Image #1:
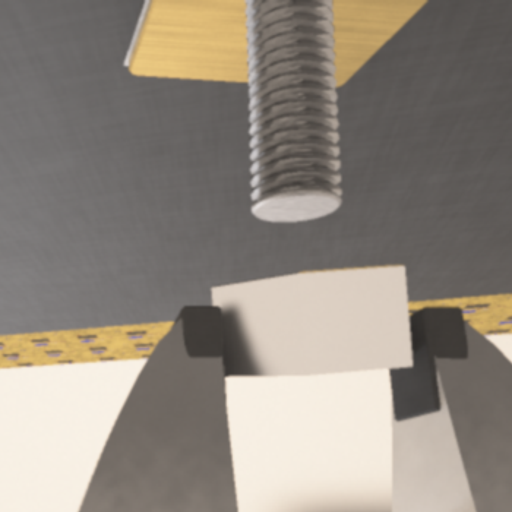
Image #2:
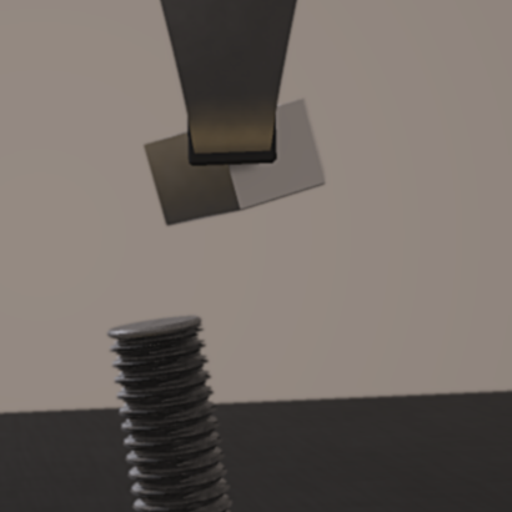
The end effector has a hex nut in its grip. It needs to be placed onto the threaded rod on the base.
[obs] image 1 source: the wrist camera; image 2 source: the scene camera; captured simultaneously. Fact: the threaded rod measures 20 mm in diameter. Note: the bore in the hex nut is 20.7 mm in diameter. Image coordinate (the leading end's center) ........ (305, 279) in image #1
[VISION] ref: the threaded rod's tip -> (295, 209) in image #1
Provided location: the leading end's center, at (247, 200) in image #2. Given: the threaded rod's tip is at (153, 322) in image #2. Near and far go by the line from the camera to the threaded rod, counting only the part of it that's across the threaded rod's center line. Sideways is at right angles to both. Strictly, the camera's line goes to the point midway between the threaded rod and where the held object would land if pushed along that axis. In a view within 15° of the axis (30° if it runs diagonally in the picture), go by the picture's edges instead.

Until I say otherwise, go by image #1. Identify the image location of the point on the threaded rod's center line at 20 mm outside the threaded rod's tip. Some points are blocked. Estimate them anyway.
(299, 295)
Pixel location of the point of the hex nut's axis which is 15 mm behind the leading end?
(311, 358)
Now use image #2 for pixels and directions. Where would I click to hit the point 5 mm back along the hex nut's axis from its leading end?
(241, 177)
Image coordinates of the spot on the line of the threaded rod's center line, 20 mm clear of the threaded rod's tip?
(138, 224)
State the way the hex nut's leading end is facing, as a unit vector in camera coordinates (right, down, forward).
[0.28, 0.96, 0.06]
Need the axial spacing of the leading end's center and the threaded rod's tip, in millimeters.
21.4 mm
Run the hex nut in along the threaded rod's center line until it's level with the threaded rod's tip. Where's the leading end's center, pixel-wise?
(264, 304)
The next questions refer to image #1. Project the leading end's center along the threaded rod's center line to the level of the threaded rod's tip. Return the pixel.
(301, 171)
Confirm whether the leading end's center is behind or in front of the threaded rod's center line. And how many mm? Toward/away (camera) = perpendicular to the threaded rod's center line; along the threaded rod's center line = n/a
In front, 23.3 mm
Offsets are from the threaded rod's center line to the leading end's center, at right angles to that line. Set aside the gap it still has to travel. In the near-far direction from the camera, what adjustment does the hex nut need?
Move it farther from the camera.
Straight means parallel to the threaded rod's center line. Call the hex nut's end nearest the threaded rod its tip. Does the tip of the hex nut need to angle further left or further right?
Further right
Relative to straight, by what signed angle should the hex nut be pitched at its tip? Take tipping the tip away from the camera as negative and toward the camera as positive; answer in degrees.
-8°
